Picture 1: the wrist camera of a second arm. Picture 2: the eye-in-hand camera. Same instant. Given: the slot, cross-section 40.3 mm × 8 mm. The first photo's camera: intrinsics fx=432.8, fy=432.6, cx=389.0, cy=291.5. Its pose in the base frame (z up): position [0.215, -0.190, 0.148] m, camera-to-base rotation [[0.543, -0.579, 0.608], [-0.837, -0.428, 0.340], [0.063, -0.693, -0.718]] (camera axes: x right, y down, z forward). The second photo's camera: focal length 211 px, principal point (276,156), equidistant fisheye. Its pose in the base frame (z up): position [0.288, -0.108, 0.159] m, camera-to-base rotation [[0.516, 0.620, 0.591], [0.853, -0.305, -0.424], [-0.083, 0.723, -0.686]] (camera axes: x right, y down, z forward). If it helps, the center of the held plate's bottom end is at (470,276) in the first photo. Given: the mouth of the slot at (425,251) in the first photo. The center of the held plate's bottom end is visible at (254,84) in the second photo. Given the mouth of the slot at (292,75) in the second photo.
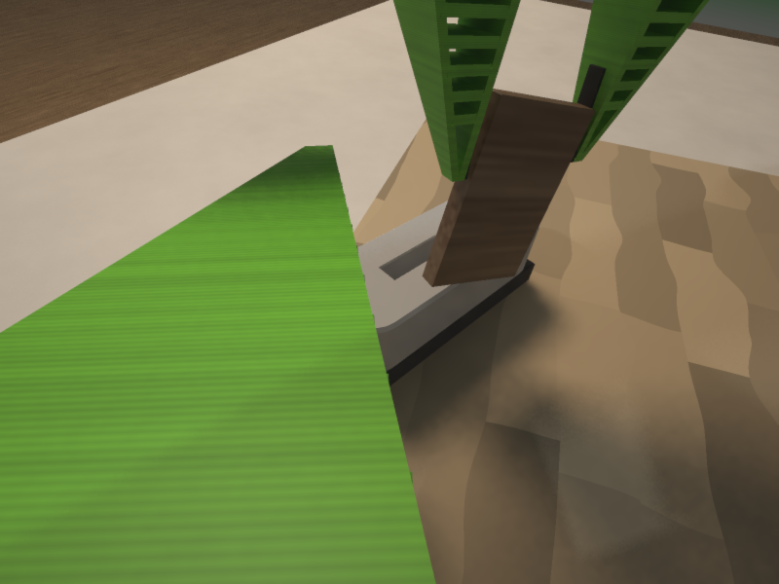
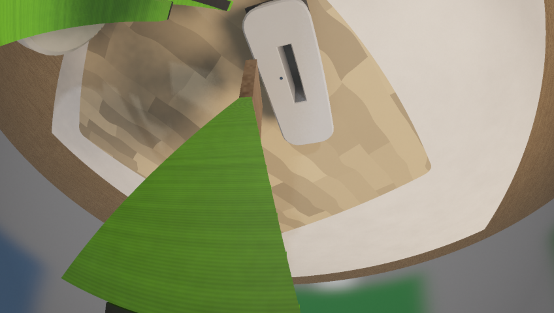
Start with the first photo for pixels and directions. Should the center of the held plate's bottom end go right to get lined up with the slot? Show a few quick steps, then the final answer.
Tip at (470,276), slot at (425,251)
Gap along the axis ≈ 4.9 mm
Pushed straight in, it lands at (467,286)
Its miss has a component of 48.8 px right
Scale that way ≈ 2.65 px/mm
Offset = 48.8 / 2.65 = 18.4 mm
Answer: no
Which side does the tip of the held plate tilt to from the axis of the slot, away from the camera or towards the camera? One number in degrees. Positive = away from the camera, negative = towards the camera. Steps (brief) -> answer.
If it were straight, the held plate would be seen about 48° from end-on
It's seen about 61° from end-on
Its rear end leans 61 - 48 = 13° away from the camera, so its tip points towards the camera
Answer: -13
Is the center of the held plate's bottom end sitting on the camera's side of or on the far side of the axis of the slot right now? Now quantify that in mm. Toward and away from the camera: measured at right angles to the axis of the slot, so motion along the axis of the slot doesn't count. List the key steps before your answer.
The first photo: tip at (470,276), slot at (425,251)
The second photo: tip at (254,84), slot at (292,75)
Let g be the gap along the axis, d the offset away from the first photo's camera, and s the offset to the right in the first photo
s ≈ 18.4 mm
In the first photo it looks -6.5 mm out along the axis: 0.77 g + 0.64 d - 0.04 s = -6.5
In the second photo it looks -23.0 mm across the axis (right is positive): 0.78 d - 0.63 s = -23.0
Solving: g = 4.7 mm, d = -14.6 mm
Answer: camera's side, 14.6 mm
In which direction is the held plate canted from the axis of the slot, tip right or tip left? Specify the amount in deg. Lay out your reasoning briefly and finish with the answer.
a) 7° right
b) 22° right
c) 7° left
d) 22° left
Tip at (470,276)
50 mm back along its center line: (528,137)
If it were straight, that would be at (506,145)
The difference has a component of 23.2 px right
At about 3.6 px/mm, that's 23.2 / 3.6 = 6.4 mm
Its rear end leans asin(6.4 / 50) = 7° that way, so its tip points left
Answer: c
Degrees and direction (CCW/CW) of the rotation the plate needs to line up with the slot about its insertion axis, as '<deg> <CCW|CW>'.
15 CCW
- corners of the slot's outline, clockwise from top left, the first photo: (380,267), (451,226), (466,236), (394,279)
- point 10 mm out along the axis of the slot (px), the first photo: (428,231)
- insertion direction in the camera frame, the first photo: [-0.06, 0.69, 0.72]
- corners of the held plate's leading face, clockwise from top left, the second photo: (245,59), (256,59), (262,105), (253,106)
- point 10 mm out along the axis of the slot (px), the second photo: (292,82)
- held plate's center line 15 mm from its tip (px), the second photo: (253,101)
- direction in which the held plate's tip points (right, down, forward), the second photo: [0.00, -0.87, 0.50]
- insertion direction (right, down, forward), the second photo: [0.08, -0.72, 0.69]
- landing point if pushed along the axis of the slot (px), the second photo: (256,81)
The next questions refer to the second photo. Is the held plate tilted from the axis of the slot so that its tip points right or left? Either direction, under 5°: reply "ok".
left
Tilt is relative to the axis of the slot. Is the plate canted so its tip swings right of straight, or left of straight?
Left
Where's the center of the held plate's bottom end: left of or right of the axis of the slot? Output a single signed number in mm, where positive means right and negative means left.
-21.5
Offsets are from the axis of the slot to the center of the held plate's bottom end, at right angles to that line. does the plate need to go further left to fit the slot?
no
